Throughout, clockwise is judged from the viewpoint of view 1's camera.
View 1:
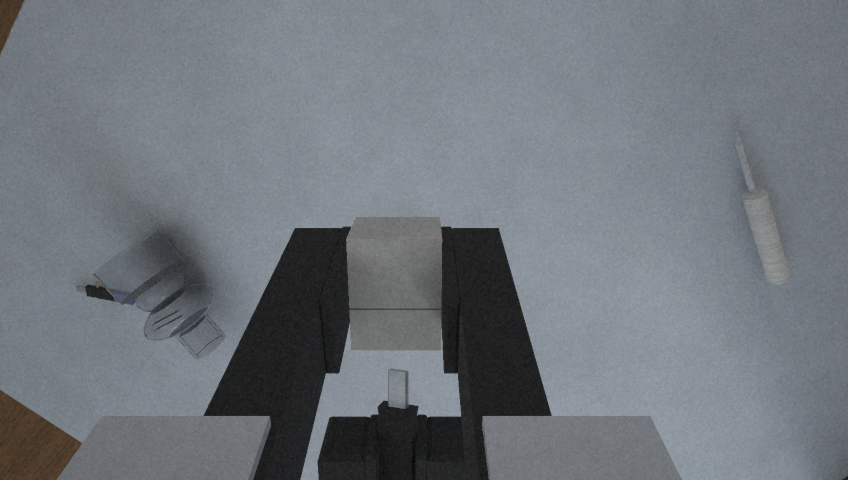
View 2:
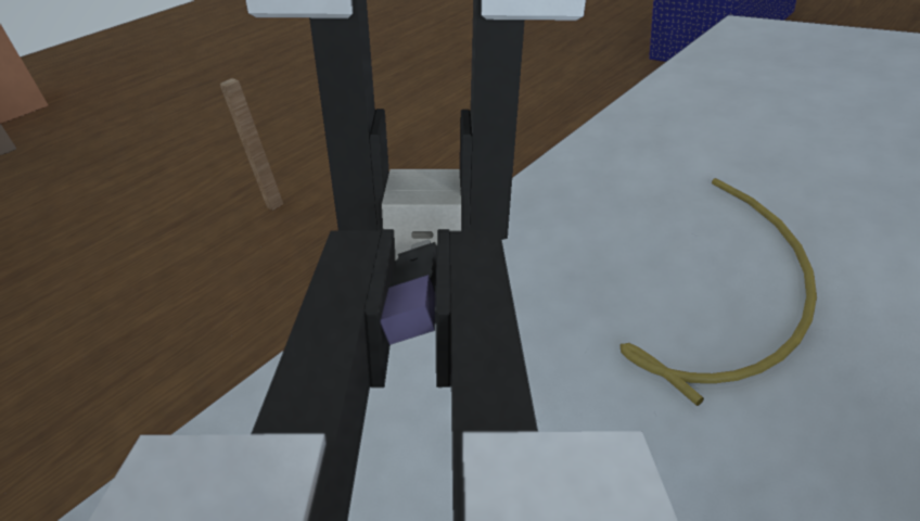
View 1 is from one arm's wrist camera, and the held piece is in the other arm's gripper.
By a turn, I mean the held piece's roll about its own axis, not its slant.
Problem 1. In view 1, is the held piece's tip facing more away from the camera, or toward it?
toward
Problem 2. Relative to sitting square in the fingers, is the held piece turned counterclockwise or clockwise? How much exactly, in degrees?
clockwise, 19°
